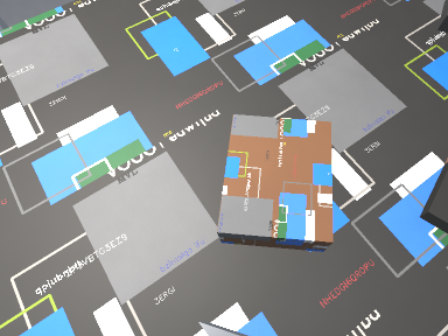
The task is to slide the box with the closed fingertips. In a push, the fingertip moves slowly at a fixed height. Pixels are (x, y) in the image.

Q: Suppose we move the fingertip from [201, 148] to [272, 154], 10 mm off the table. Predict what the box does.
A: It slides, and turns clockwise by about 30° (seen from above).
